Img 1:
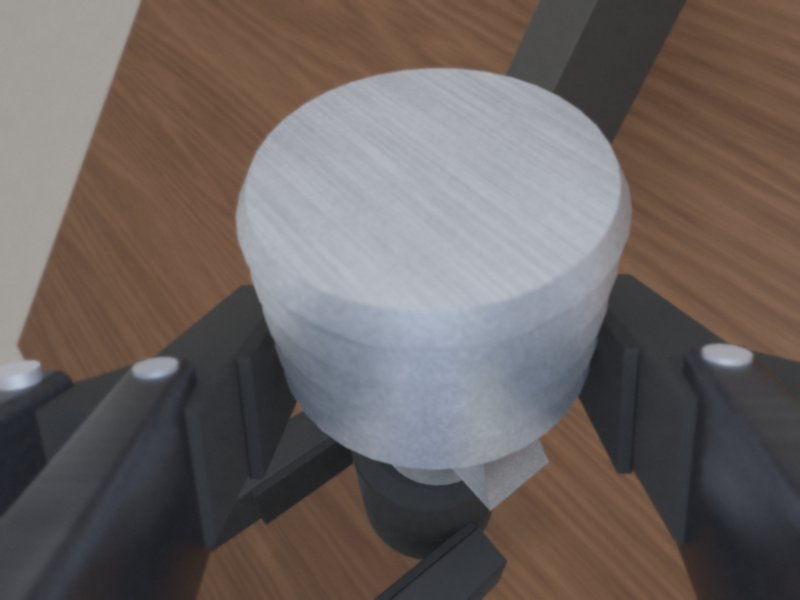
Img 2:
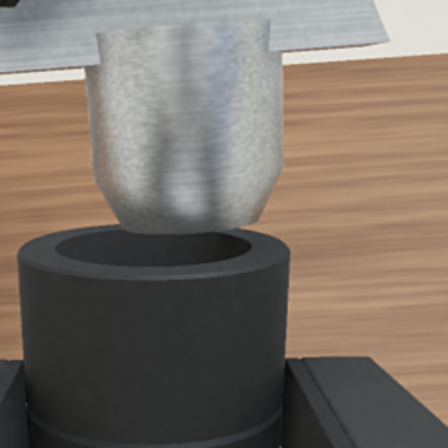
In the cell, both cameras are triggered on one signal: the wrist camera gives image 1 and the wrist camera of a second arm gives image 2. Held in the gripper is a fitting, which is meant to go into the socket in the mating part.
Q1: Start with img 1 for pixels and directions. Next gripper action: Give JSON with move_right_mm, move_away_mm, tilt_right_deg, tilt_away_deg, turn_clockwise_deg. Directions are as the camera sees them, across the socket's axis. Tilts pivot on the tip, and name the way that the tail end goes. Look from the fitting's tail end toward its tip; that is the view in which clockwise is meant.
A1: {"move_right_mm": -2.0, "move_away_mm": 4.1, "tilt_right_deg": 1, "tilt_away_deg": -4, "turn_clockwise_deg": 0}
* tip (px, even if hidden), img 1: [437, 445]
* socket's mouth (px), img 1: [427, 433]
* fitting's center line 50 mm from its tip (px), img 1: [432, 279]
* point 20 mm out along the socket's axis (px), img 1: [426, 386]
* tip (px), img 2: [190, 222]
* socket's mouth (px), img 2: [153, 245]
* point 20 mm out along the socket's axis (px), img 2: [152, 67]
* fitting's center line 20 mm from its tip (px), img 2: [181, 39]
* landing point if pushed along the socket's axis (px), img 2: [190, 246]
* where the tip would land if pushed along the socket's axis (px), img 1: [437, 451]

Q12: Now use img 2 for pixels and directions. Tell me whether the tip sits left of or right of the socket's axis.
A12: right
